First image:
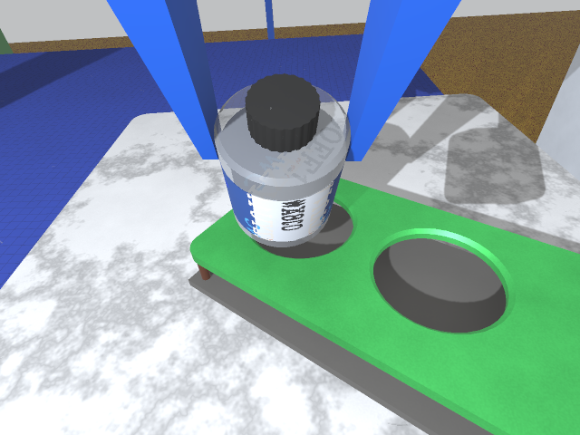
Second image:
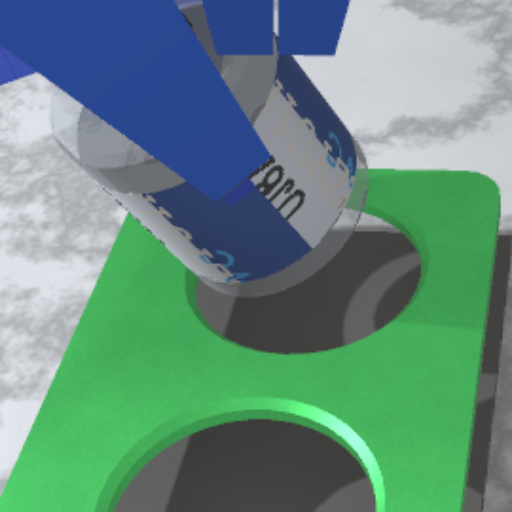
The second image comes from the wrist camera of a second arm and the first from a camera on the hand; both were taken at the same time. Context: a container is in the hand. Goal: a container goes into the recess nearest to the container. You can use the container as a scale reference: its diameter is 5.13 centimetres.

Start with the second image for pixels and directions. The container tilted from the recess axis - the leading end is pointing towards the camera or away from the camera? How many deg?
Away, 12°
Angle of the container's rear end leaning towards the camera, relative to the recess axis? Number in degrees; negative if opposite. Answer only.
12
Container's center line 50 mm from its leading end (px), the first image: [282, 143]
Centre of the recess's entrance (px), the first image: [301, 218]
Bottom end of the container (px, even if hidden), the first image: [282, 203]
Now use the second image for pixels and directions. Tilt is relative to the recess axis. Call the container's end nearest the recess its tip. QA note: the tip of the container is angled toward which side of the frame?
Right
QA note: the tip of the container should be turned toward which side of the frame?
Left
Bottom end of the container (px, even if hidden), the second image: [277, 209]
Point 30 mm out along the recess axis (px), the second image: [289, 170]
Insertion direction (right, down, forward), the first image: [0.06, 0.77, 0.64]
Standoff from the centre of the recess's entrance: 12.0 mm
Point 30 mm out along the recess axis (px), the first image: [299, 171]
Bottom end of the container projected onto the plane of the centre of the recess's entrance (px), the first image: [283, 220]
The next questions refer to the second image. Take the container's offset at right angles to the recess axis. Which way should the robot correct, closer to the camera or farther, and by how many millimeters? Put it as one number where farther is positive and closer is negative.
-8.8 mm
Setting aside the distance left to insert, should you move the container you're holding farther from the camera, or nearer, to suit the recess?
Nearer
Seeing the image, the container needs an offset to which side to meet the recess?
The right
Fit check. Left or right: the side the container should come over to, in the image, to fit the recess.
Right
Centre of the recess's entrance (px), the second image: [305, 265]
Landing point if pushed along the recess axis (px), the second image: [284, 245]
